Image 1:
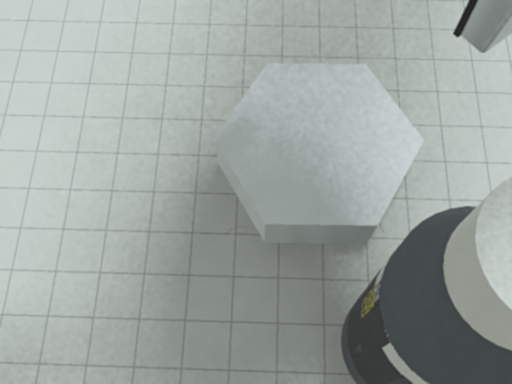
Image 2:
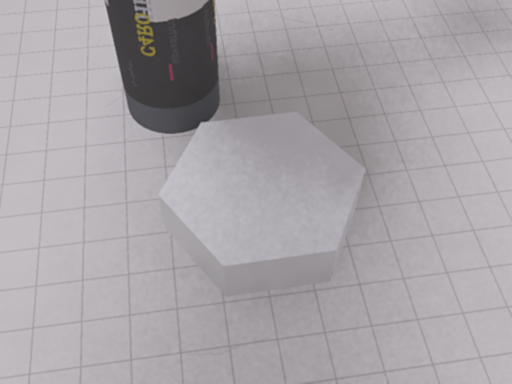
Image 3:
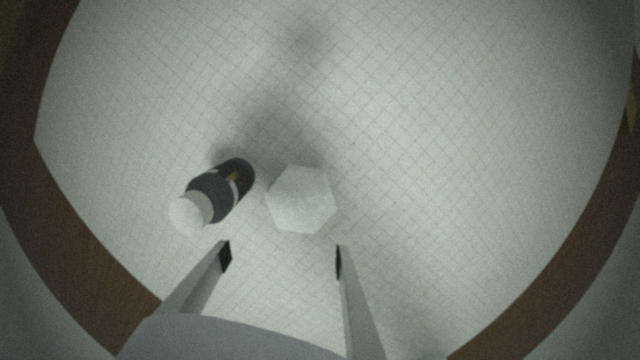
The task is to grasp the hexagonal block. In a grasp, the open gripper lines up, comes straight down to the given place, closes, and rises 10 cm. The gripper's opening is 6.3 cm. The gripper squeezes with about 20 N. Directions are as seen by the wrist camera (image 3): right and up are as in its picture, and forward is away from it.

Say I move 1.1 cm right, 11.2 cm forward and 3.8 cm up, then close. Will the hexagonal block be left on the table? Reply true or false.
true

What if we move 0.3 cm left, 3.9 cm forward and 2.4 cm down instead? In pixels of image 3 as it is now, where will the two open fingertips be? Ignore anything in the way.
(248, 264) and (328, 268)

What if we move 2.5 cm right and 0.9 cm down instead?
(272, 265) and (377, 266)

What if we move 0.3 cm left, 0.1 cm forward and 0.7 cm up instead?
(225, 237) and (330, 242)

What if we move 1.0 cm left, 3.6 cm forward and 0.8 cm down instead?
(236, 245) and (319, 250)

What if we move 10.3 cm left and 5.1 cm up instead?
(114, 168) and (174, 168)

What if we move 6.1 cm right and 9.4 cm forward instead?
(327, 223) and (390, 223)

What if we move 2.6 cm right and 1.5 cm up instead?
(271, 227) and (380, 228)

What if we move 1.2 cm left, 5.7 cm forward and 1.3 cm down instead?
(243, 245) and (317, 248)
